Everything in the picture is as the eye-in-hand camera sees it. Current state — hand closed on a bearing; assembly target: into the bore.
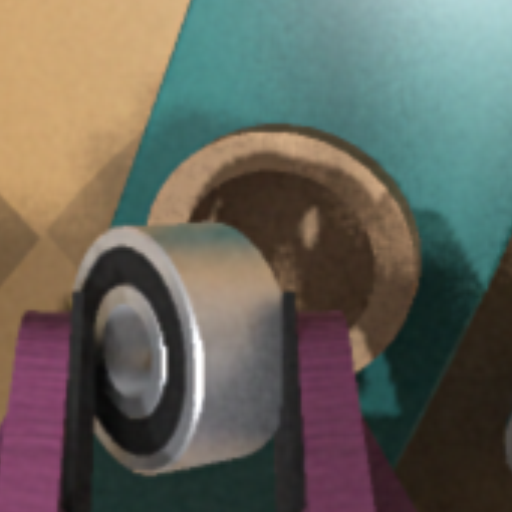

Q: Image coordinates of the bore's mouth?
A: (275, 265)
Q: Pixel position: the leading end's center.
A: (215, 340)
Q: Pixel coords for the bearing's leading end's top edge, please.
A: (229, 226)
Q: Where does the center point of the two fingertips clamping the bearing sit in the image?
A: (183, 322)
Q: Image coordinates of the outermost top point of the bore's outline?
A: (277, 170)
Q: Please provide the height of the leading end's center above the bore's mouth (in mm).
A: 29
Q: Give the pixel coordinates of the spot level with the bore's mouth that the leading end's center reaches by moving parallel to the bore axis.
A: (290, 247)
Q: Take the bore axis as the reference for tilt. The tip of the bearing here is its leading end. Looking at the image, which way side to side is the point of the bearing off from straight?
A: Right
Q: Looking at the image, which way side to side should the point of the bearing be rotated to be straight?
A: Left
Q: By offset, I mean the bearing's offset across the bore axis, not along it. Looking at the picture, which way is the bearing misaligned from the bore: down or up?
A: Up
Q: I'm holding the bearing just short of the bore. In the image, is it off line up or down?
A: up
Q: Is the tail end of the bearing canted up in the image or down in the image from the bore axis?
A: Up
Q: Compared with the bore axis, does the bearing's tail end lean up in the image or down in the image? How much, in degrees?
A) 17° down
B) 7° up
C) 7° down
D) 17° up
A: B
